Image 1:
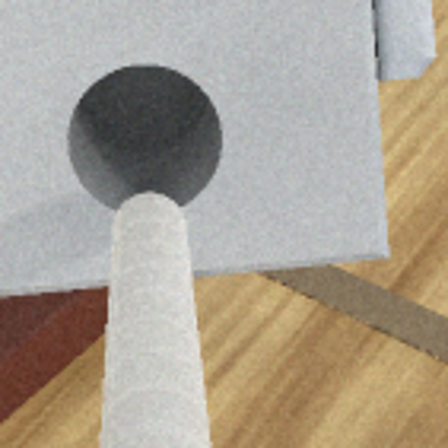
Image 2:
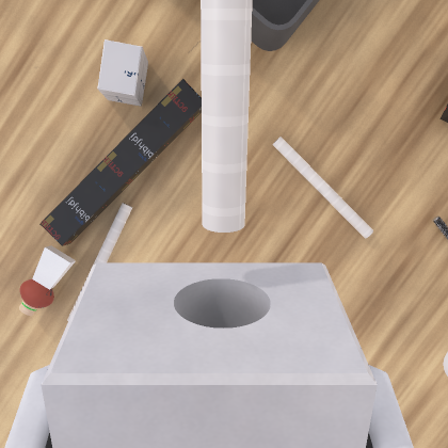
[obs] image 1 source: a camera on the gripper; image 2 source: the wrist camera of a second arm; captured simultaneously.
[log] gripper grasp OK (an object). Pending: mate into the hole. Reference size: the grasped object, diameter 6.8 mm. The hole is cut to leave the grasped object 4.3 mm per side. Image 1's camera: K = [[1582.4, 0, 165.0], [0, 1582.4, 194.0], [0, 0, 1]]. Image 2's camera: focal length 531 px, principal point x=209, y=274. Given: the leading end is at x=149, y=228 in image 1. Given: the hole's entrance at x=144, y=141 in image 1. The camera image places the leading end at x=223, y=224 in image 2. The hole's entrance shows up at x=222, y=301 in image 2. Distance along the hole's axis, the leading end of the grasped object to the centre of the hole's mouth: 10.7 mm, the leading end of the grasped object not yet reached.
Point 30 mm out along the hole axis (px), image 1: x=146, y=217
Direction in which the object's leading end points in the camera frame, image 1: [-0.02, -0.24, 0.97]
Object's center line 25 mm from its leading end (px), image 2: x=225, y=55
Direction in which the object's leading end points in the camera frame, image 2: [0.00, 0.89, 0.46]
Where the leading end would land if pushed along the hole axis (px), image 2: x=222, y=283
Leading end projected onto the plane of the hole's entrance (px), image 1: x=148, y=200
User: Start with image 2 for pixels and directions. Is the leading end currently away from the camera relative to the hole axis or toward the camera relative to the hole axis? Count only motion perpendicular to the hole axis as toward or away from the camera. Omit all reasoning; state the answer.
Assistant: Away
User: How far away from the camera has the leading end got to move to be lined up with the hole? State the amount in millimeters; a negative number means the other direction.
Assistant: -6.0
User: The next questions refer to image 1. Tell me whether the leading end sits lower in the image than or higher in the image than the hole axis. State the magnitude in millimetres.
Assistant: Lower, 6.0 mm
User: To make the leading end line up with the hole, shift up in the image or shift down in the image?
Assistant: Up
